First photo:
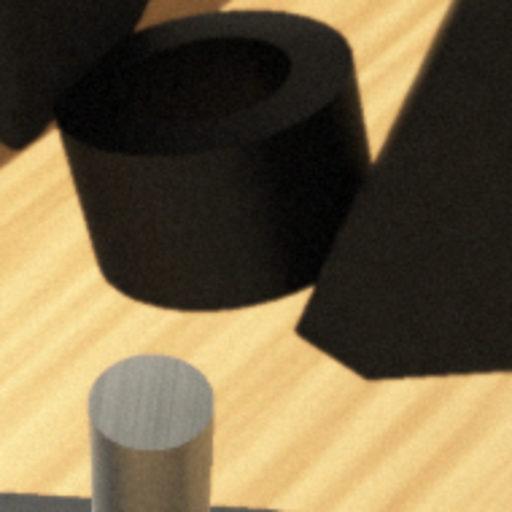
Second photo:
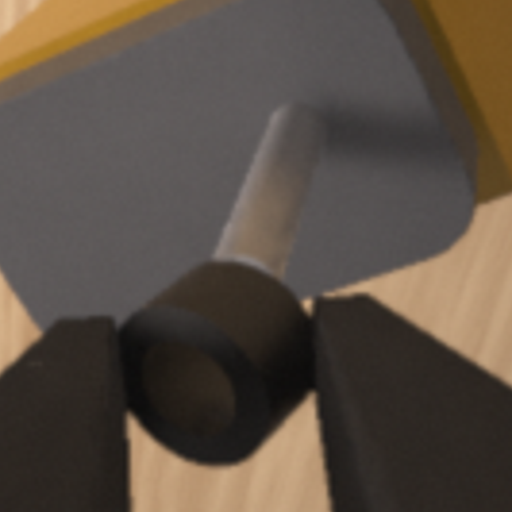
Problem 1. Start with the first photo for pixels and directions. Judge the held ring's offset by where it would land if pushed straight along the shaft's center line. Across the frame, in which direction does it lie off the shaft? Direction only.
right

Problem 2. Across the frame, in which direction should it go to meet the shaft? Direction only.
left

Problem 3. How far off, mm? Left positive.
-5.9 mm

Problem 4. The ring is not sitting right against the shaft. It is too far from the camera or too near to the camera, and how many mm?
Too far from the camera, by 1.9 mm.

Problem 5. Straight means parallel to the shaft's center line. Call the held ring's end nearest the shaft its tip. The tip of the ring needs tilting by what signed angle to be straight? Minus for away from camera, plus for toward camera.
-14°

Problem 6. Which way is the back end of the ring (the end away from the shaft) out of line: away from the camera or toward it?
Away from the camera

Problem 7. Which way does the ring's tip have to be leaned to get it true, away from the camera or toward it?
Away

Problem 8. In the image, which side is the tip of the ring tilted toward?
Right
